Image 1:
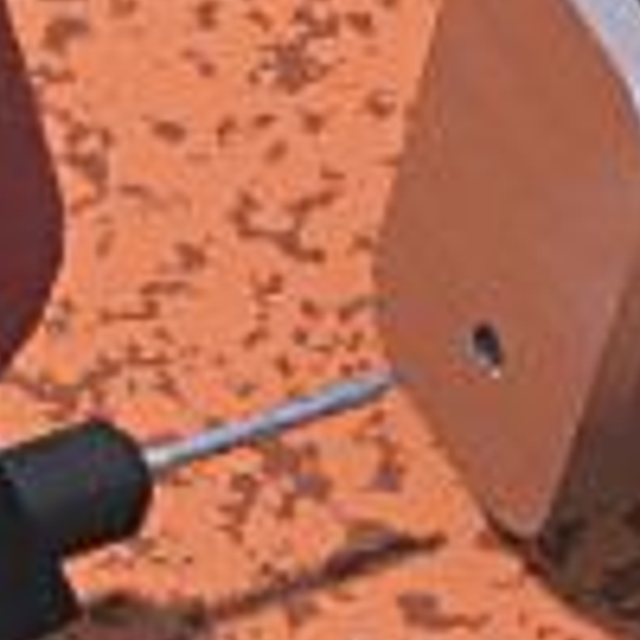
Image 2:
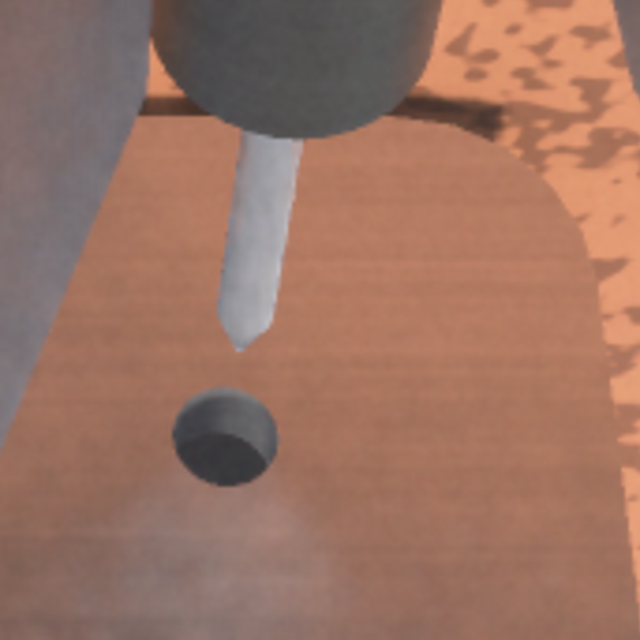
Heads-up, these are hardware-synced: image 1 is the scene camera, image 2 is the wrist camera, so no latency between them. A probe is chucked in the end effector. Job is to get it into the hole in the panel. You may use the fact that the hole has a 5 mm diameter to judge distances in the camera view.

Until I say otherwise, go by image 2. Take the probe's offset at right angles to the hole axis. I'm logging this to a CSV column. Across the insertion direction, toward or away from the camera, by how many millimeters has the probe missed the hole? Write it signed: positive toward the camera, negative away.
-0.8

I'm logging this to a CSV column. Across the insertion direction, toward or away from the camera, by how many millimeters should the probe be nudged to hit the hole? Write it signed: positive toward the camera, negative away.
0.8
